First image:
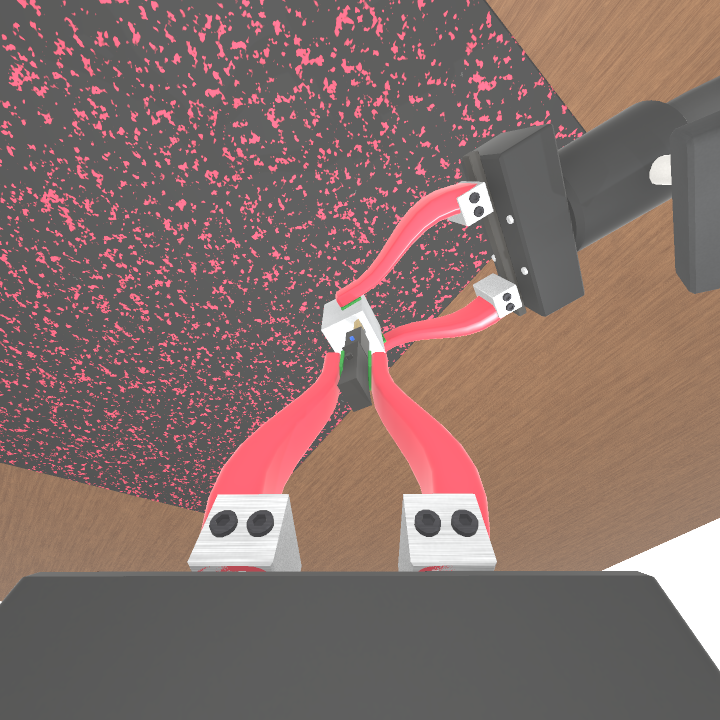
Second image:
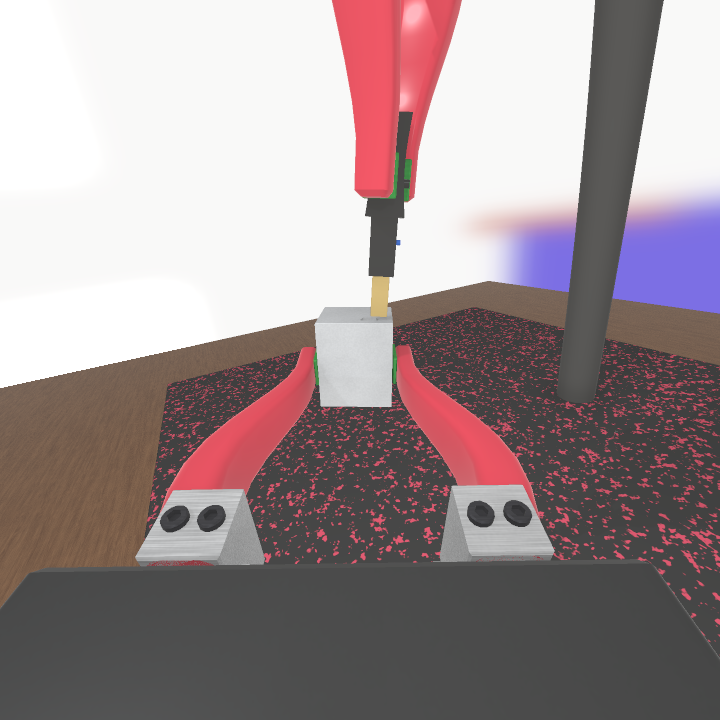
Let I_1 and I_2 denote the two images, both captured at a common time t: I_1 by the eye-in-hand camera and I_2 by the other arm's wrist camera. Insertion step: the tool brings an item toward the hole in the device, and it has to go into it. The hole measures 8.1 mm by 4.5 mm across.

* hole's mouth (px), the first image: (360, 328)
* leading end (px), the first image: (358, 324)
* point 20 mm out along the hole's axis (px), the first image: (361, 344)
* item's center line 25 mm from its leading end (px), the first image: (357, 343)
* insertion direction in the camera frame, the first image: [-0.05, -0.53, 0.84]
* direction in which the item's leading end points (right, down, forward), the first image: [0.00, -0.50, 0.86]
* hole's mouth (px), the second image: (369, 318)
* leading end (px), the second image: (378, 315)
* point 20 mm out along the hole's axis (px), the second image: (369, 272)
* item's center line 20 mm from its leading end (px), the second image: (381, 268)
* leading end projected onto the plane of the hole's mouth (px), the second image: (378, 319)
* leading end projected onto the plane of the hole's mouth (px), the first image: (358, 323)

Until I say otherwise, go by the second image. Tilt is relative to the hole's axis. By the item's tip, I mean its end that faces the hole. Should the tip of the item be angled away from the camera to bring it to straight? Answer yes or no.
yes

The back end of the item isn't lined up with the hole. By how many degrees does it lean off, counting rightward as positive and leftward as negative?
+3°

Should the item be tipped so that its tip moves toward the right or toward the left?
Its tip should move toward the right.

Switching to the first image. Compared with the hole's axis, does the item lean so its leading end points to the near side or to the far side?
far side
